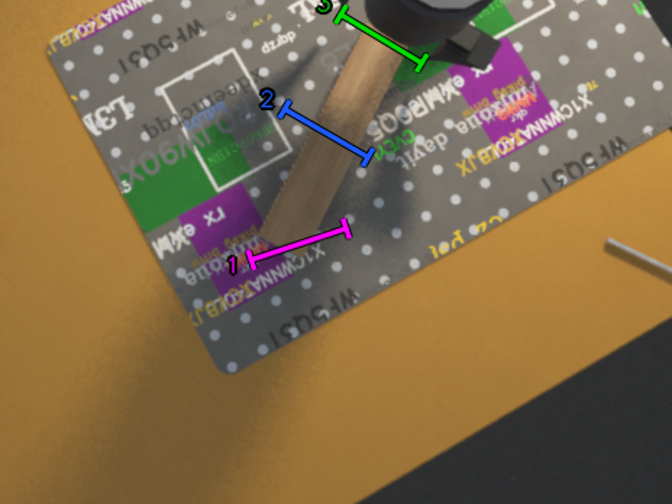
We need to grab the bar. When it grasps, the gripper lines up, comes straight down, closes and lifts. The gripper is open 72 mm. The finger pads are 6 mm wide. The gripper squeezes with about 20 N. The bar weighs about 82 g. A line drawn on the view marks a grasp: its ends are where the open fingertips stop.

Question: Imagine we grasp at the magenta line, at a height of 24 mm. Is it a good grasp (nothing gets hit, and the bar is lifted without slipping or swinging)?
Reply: No.
